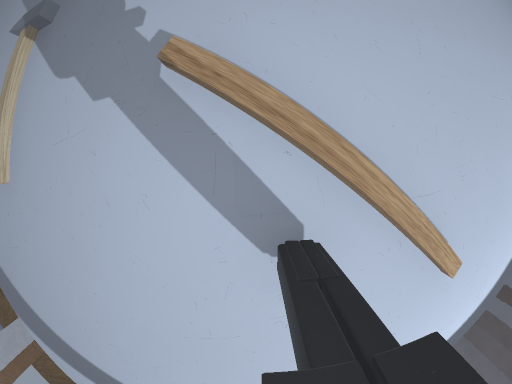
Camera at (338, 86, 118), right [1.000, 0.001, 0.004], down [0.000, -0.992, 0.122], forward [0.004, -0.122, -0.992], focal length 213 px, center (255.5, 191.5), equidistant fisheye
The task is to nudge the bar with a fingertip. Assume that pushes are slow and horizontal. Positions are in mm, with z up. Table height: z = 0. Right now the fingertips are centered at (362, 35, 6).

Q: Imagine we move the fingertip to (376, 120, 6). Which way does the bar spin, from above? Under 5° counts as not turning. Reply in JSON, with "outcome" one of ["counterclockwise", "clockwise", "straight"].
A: {"outcome": "clockwise"}

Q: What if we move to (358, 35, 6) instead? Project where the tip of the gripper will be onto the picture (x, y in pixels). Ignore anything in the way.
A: (290, 256)
